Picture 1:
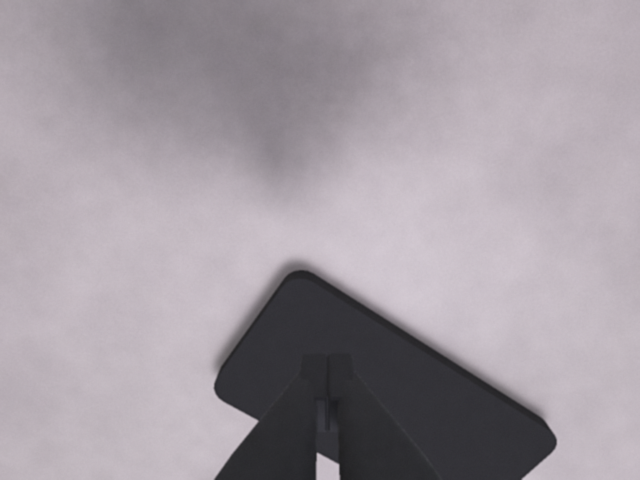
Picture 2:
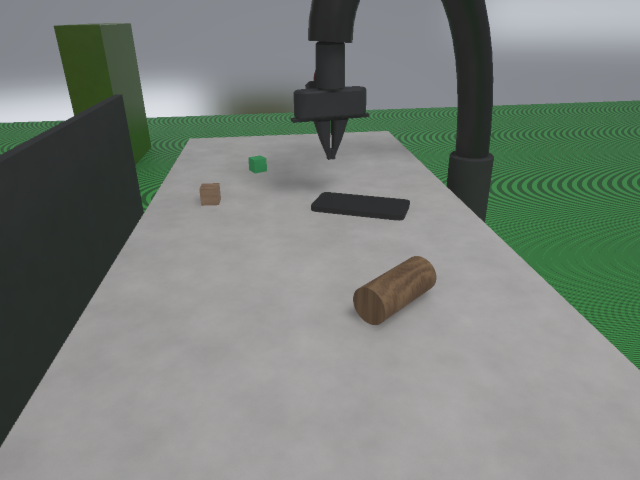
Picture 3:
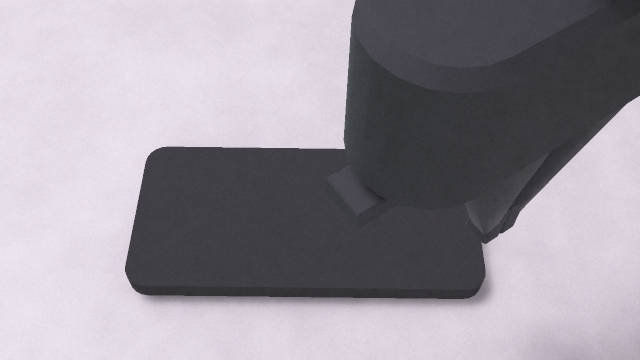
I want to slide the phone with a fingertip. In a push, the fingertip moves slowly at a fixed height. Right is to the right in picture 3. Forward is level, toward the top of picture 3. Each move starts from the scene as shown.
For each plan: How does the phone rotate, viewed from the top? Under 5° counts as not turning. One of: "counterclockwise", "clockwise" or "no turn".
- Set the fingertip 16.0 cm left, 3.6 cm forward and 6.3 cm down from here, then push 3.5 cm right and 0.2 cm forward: no turn
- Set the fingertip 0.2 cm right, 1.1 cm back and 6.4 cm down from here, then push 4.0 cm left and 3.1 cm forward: counterclockwise
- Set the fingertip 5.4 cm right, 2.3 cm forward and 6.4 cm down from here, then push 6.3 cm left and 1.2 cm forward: no turn
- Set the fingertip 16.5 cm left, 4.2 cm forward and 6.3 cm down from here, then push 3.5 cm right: no turn
